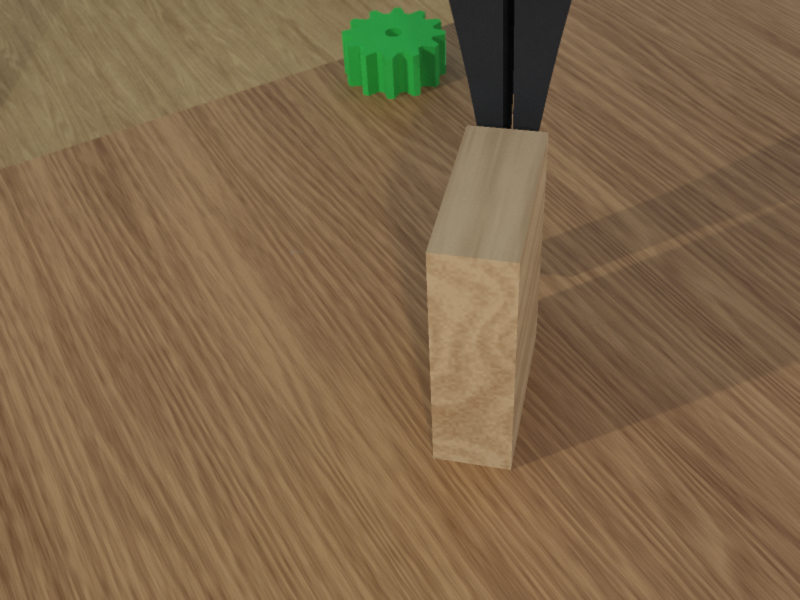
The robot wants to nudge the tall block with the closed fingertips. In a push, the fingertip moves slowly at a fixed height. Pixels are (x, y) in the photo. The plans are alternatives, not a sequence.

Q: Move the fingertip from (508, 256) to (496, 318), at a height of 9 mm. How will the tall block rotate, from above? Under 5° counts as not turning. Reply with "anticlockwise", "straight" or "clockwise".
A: straight

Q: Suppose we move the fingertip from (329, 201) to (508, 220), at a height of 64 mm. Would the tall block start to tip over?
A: Yes.

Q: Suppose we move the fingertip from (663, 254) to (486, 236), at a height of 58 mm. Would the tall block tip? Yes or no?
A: Yes

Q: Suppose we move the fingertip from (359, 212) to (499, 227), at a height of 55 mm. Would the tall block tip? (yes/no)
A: yes
